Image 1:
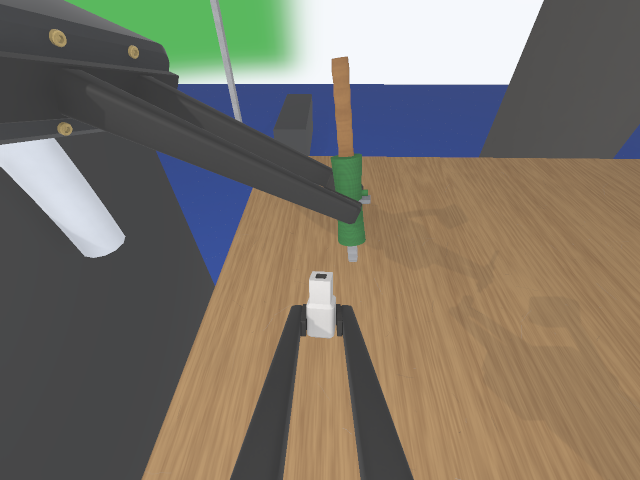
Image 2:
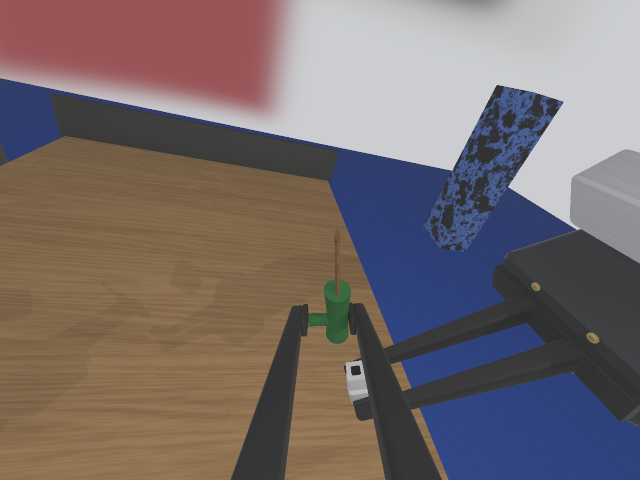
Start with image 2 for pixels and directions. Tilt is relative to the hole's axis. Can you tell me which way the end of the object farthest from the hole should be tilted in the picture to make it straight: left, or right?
Left
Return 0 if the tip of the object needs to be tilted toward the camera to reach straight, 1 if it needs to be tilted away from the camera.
0
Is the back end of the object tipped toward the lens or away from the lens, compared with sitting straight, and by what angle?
Toward the lens, 5.7°
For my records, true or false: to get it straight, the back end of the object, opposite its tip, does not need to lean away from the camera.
False
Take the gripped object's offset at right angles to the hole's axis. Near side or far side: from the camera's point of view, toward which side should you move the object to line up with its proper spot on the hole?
Near side
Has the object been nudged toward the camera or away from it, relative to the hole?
Away from it
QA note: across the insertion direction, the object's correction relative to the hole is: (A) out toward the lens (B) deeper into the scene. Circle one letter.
A
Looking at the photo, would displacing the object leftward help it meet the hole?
No
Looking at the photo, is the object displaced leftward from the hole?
Yes
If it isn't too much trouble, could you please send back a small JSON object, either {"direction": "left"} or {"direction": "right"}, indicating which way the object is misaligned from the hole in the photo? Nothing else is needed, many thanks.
{"direction": "left"}
